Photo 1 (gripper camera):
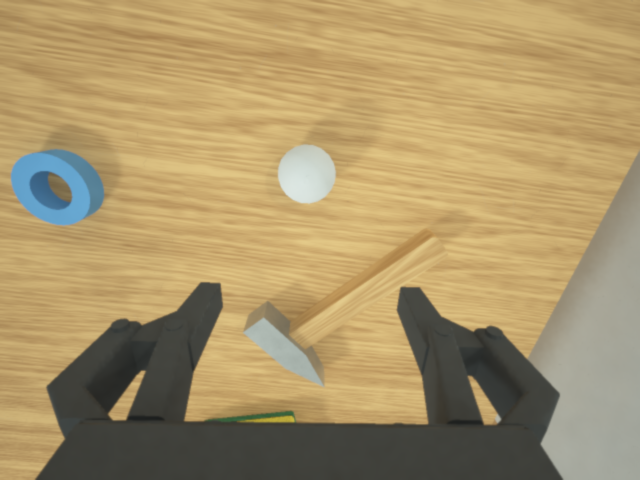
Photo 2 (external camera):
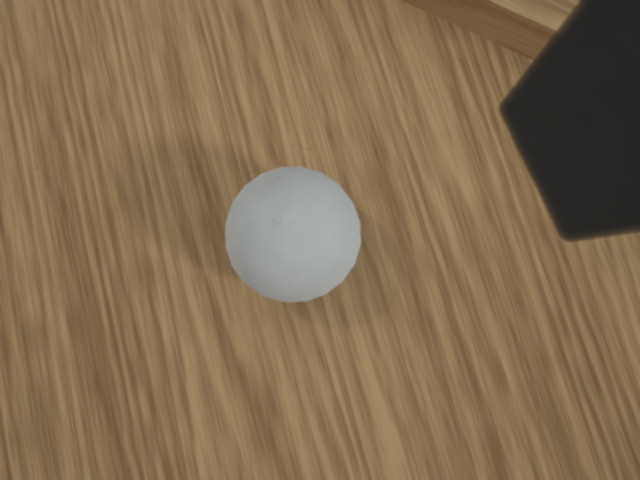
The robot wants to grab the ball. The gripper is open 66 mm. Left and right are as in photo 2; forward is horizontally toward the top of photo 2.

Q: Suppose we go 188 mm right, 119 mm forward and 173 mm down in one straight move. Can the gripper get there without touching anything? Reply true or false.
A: false
